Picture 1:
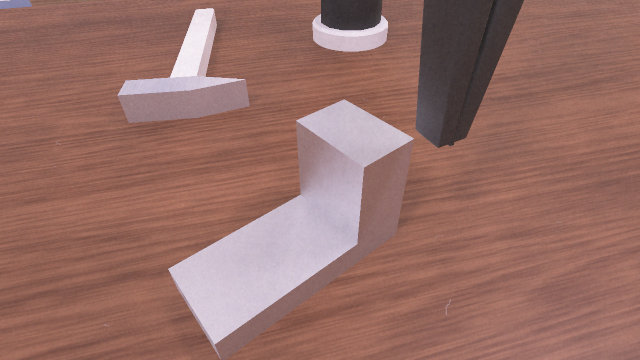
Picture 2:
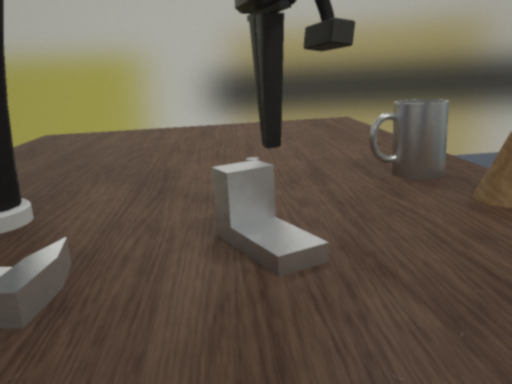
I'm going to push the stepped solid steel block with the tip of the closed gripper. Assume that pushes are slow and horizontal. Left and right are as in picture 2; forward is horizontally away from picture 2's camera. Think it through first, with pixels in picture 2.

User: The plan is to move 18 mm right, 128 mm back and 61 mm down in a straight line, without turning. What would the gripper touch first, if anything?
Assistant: Path of the gripper's tip: (271, 147) to (304, 253)
Height above the table: 80 mm to 19 mm
After 28 mm, a finger hits the stepped solid steel block at (269, 164).
Answer: The stepped solid steel block
